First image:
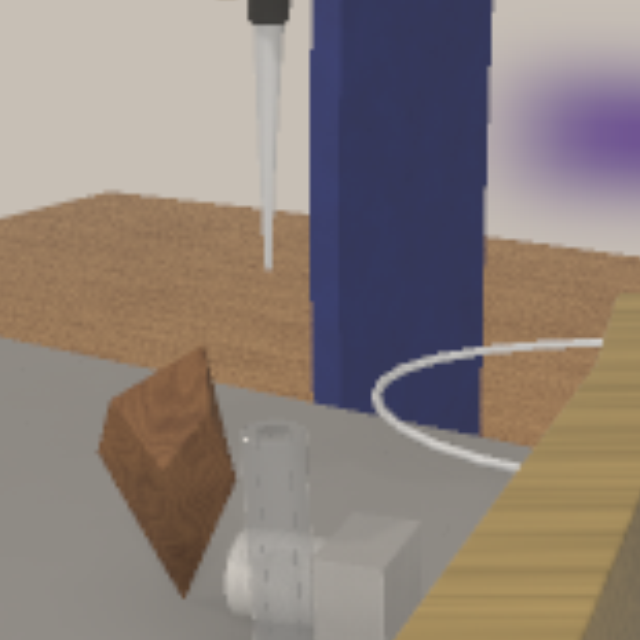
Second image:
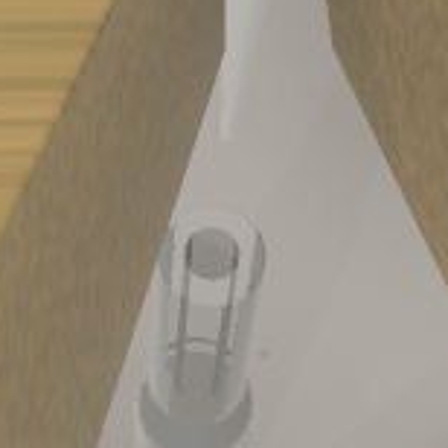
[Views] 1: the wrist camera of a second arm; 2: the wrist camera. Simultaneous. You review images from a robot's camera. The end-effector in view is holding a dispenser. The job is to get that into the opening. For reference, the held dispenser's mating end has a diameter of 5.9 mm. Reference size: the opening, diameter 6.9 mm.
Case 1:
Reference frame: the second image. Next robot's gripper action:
It's lined up and straight, so slide it straight in.

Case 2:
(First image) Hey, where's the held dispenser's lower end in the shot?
[268, 268]

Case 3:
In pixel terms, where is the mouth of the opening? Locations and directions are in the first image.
[273, 430]

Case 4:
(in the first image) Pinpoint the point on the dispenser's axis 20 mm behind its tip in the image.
[267, 165]

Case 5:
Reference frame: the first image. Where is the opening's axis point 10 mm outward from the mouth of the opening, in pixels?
[271, 382]

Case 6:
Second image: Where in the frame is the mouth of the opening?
[212, 253]

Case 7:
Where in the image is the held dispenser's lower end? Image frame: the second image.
[227, 138]

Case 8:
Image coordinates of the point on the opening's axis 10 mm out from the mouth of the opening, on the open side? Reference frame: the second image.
[215, 221]

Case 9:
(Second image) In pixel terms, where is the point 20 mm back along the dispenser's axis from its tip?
[237, 54]

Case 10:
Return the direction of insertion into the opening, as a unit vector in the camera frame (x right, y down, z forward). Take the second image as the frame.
[-0.05, 0.56, 0.83]

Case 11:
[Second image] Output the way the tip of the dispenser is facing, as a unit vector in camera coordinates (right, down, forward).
[-0.05, 0.56, 0.83]

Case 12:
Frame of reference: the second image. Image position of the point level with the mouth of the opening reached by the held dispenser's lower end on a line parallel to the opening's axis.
[213, 252]

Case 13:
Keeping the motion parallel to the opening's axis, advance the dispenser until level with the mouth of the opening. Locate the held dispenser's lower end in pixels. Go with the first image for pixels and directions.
[273, 430]
